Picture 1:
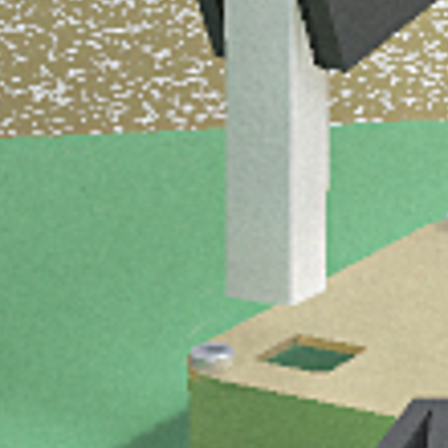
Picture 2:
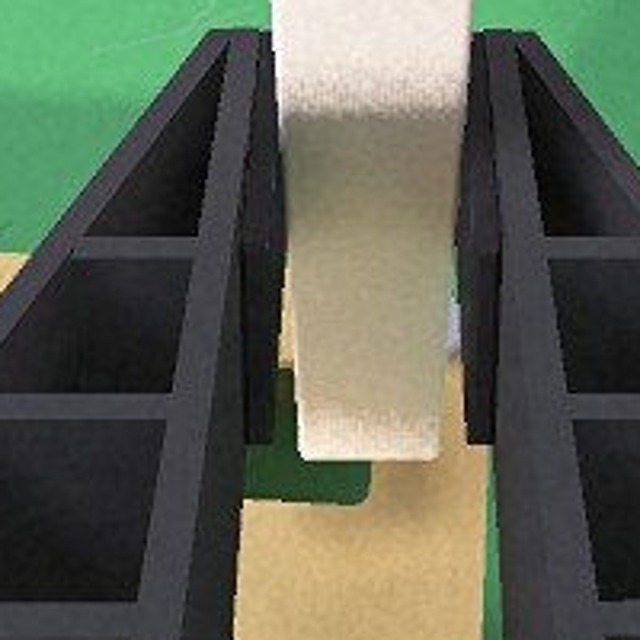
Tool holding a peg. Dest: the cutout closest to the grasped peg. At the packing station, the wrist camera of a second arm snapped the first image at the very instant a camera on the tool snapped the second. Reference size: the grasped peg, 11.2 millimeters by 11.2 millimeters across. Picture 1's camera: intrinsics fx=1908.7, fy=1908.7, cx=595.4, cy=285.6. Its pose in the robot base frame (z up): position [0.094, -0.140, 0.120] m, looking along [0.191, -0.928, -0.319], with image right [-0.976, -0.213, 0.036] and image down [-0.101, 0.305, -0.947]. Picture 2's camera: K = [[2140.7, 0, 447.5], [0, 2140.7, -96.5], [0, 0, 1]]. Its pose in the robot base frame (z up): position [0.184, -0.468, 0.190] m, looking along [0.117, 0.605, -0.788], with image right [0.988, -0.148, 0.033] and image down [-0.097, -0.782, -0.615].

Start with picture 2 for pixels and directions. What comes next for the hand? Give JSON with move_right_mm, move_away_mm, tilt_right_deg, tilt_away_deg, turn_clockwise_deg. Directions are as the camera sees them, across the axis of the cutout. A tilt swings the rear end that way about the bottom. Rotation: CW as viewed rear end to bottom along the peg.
{"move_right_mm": -6.0, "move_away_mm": 0.9, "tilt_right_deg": 0, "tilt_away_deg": 3, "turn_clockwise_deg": 4}

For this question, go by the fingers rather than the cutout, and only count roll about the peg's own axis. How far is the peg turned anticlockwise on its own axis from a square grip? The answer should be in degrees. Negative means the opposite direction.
0

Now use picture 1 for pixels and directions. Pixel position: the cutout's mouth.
(310,353)

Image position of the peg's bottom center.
(276,291)

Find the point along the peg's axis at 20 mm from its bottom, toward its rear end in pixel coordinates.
(276,160)

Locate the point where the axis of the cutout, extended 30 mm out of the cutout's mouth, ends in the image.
(308,158)

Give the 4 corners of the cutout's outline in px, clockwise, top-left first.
(250,359), (296,333), (369,347), (325,374)

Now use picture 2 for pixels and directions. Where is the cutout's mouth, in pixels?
(299,430)

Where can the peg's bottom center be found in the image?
(370,393)

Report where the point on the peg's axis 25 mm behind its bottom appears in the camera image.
(371,256)

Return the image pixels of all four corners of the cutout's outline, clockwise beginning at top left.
(232,357), (378,365), (368,506), (215,497)

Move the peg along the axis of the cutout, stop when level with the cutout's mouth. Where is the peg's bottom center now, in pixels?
(369,437)

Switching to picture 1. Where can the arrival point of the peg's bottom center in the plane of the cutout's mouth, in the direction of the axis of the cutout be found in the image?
(277,346)

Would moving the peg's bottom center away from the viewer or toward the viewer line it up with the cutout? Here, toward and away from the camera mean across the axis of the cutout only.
toward

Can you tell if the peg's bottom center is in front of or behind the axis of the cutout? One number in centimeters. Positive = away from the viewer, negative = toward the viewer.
0.35
